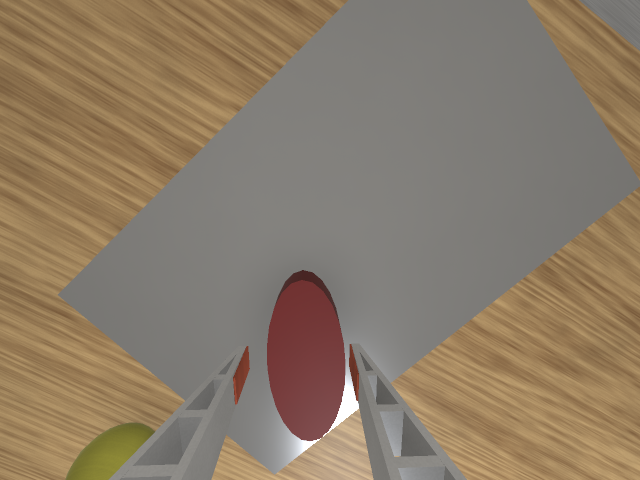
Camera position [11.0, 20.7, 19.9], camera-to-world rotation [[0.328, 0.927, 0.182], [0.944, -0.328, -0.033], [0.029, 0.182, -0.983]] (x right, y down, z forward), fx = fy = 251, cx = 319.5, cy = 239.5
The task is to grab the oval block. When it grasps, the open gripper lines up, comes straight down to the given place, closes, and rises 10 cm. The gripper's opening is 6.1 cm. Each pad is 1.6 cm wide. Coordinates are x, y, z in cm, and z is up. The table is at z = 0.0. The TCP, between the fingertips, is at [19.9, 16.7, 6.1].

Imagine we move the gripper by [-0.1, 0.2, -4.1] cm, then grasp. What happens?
It's held firmly, and lifts cleanly.

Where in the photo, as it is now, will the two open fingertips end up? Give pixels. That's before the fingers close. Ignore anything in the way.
[264, 320] and [343, 319]

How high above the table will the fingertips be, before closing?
2.0 cm
